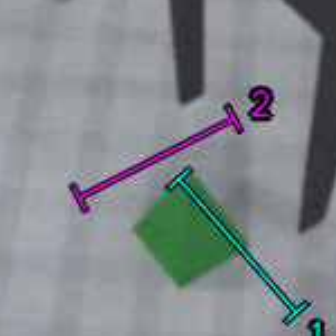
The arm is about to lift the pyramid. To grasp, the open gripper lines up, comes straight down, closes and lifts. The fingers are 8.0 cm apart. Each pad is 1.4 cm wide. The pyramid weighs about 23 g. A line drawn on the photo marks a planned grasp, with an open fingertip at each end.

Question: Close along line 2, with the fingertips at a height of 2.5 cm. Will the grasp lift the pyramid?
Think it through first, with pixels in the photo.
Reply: Open fingertips: [79, 197] and [233, 118]
Way in: clear.
Between the pads: nothing. They close 1.2 cm to the side of it.
Answer: No
